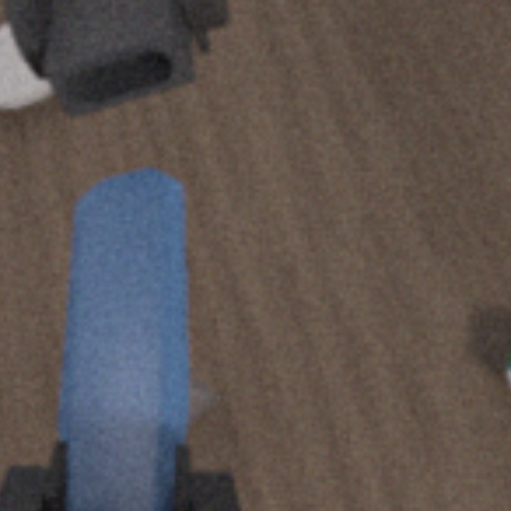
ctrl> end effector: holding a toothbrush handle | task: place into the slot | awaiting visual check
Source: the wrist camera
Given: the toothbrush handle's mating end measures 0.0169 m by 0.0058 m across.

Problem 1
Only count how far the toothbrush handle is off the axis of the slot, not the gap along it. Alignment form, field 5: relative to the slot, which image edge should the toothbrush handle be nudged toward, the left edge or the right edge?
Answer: Left edge
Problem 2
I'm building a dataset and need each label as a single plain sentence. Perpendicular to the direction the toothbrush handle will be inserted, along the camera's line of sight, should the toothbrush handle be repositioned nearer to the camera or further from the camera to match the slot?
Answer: It should be repositioned nearer to the camera.
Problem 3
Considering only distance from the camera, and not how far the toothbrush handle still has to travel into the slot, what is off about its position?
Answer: It is too far from the camera
